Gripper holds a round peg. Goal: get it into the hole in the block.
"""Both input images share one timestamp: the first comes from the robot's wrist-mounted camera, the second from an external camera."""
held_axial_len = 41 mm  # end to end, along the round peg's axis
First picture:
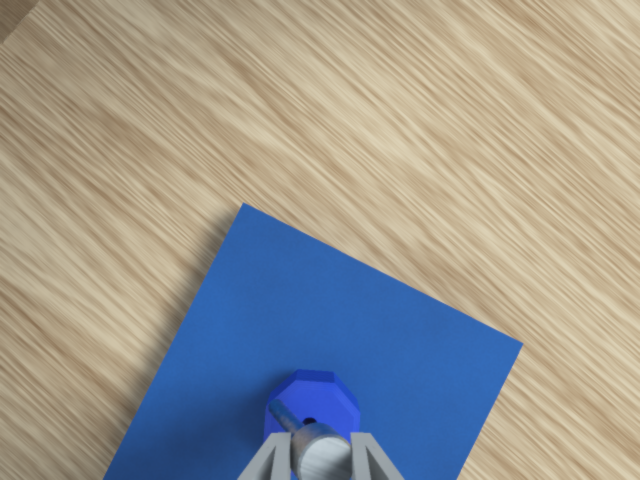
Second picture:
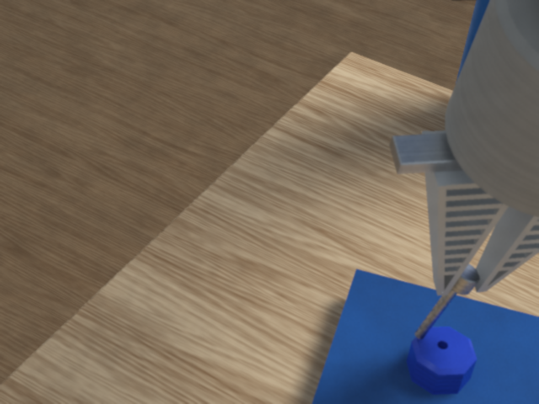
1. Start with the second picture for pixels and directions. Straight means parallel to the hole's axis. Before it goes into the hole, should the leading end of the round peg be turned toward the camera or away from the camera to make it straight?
away
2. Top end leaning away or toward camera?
away
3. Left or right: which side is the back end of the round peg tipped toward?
Right
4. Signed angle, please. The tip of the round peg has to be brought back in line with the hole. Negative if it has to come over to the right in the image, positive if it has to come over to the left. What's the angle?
-17.0°
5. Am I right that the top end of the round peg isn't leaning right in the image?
No
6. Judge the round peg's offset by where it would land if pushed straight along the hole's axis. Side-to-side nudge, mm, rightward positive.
10.8 mm
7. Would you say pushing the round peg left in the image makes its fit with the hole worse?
Yes
